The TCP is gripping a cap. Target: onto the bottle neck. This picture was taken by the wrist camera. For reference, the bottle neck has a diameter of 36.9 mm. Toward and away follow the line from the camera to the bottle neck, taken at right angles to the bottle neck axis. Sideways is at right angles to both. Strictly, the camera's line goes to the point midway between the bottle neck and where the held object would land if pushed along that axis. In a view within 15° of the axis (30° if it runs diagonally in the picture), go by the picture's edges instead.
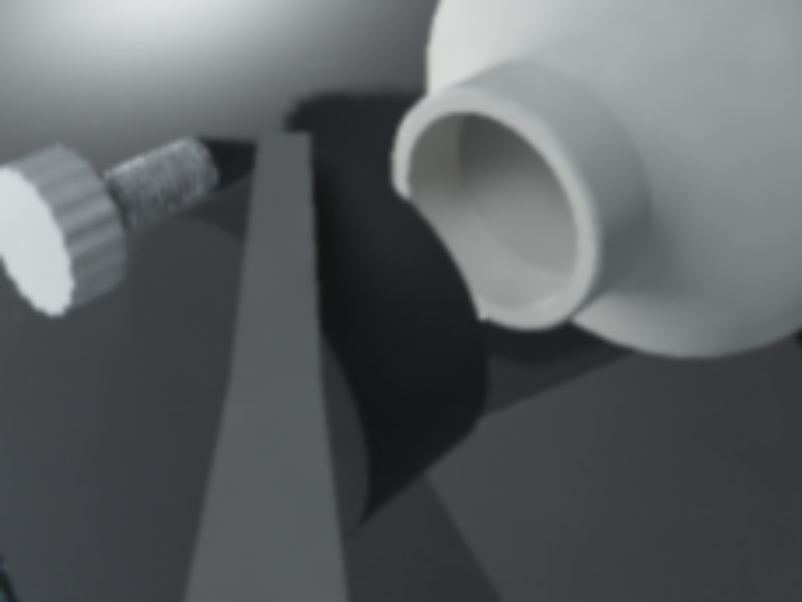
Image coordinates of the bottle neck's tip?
(487, 211)
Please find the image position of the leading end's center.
(359, 302)
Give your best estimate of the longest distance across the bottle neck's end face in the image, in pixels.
254 px
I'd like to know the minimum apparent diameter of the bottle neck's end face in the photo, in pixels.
172 px
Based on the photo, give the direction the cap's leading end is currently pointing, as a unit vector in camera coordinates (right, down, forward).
[0.72, -0.31, 0.62]
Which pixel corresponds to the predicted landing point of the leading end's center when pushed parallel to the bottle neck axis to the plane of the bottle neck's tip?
(484, 224)
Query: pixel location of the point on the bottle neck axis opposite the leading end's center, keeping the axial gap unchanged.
(362, 288)
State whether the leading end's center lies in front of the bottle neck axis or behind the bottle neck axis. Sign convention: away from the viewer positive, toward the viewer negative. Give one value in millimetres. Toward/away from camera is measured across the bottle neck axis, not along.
1.9
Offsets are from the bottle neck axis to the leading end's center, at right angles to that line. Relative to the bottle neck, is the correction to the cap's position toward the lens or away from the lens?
Toward the lens
